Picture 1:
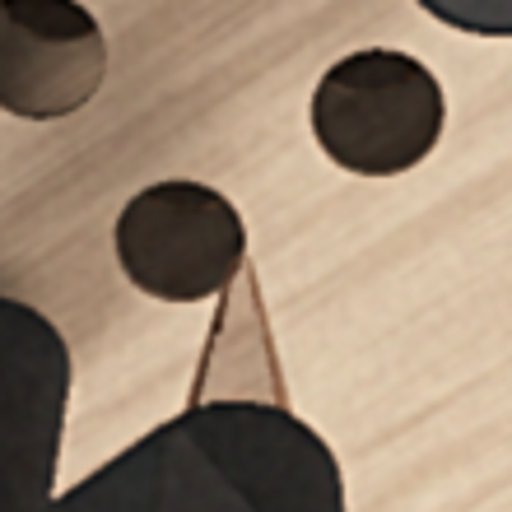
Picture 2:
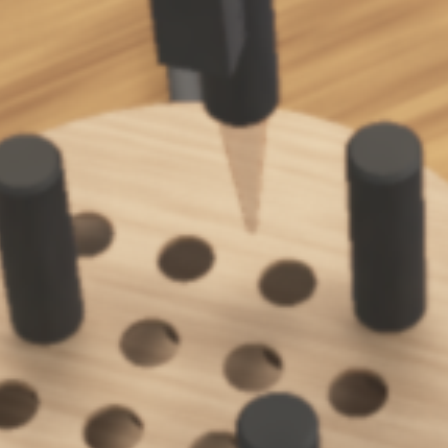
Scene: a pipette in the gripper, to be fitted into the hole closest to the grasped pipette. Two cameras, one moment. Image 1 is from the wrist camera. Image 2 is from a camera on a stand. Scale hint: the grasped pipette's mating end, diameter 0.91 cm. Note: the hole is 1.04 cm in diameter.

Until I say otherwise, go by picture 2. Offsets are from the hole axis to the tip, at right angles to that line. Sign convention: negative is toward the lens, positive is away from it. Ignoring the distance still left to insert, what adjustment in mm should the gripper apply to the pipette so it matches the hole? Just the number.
-2

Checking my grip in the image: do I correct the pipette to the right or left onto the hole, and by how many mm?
Right, 5 mm

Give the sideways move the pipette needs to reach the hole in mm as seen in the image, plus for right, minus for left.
+5 mm
